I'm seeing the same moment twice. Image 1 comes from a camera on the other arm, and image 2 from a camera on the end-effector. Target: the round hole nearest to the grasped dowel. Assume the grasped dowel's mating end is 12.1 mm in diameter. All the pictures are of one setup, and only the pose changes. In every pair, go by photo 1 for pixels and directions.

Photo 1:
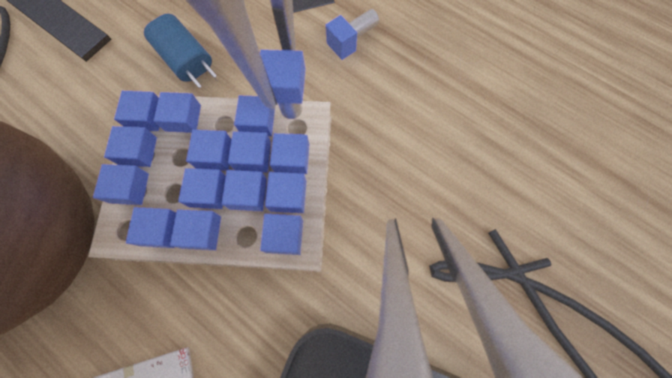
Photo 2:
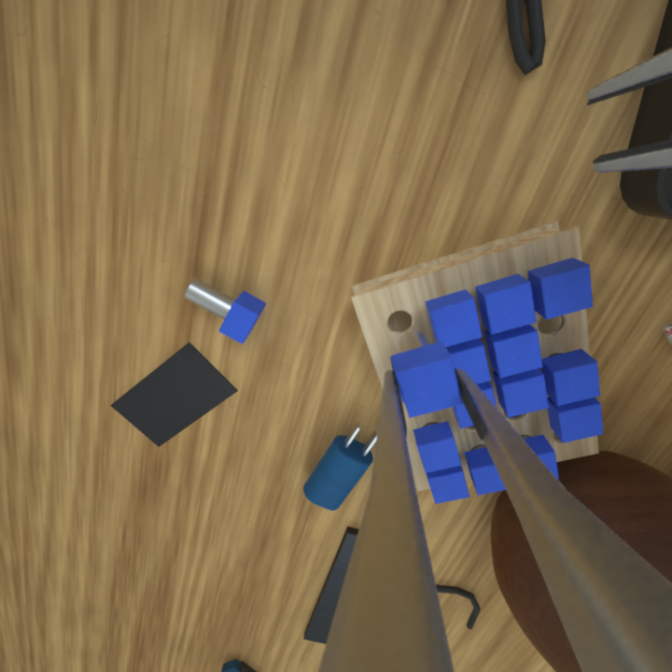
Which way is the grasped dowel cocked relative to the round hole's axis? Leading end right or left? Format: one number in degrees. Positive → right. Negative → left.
+0.6
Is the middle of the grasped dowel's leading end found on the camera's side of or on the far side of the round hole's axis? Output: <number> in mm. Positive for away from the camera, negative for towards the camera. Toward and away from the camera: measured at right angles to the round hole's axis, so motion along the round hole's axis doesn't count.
-2.4
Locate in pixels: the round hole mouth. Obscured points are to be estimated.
(297, 127)
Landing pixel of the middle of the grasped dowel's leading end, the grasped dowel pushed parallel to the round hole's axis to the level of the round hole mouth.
(297, 131)

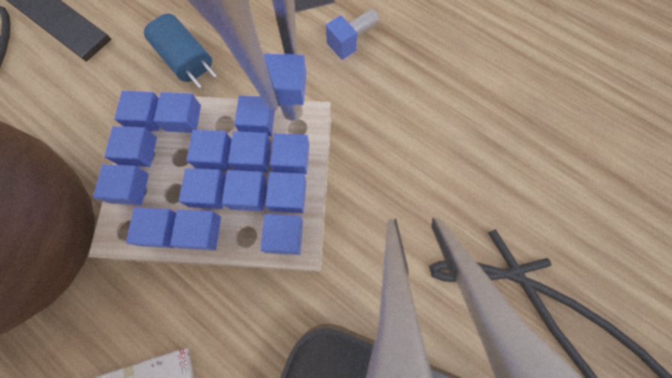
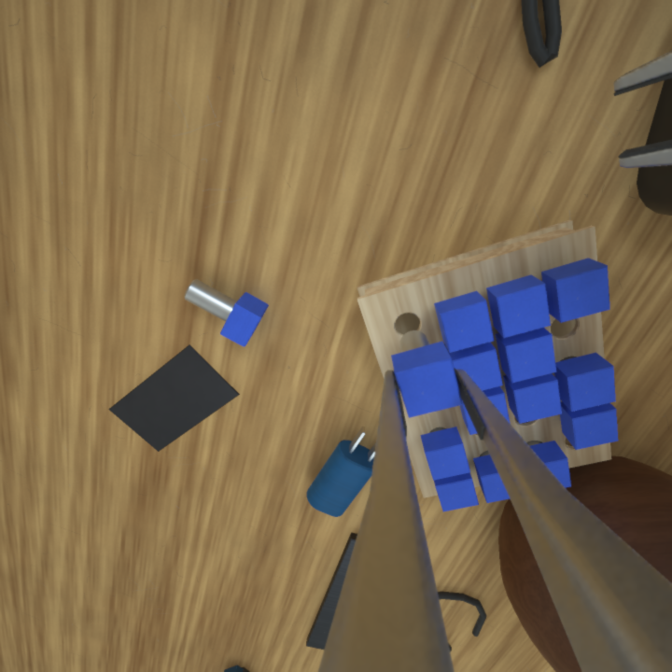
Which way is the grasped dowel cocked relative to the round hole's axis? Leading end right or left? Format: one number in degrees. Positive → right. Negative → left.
-0.1
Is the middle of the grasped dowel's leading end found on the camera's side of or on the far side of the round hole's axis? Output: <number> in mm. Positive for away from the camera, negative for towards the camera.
-0.1
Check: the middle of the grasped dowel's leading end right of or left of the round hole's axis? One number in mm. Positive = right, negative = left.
+0.1
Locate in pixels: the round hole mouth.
(297, 127)
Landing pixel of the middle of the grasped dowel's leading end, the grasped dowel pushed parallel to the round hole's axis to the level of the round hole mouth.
(297, 127)

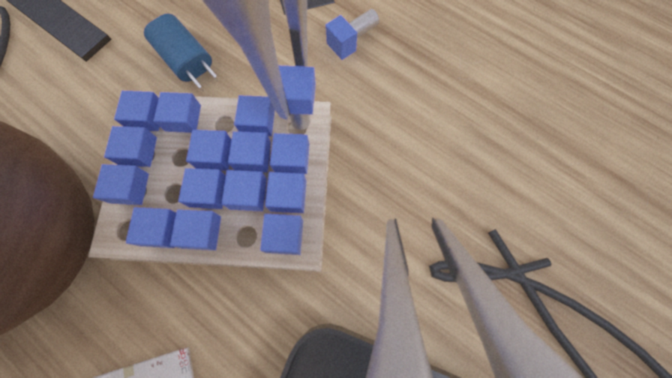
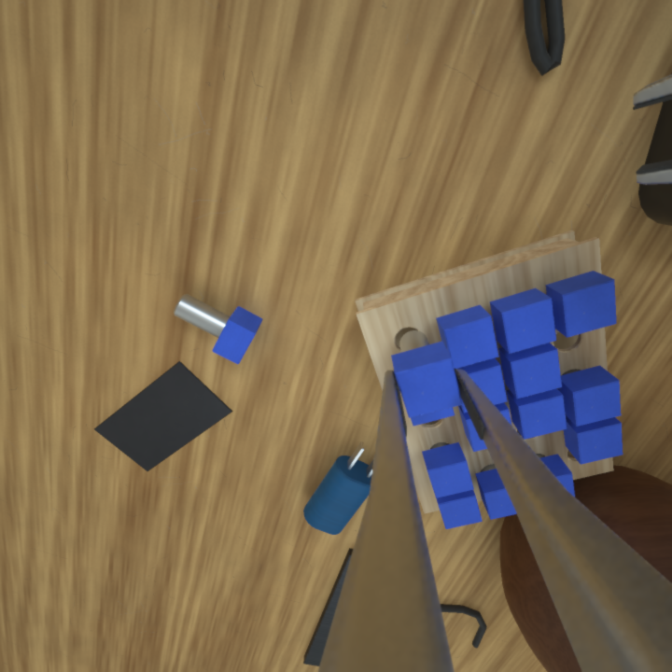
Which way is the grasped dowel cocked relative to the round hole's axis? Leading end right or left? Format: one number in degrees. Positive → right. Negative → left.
-1.2
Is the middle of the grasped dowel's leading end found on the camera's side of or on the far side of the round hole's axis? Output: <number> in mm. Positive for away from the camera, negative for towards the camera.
-2.4
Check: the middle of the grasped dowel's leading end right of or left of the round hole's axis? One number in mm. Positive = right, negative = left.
+3.2
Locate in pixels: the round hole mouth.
(297, 127)
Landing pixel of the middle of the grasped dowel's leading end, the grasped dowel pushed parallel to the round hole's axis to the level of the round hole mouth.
(302, 130)
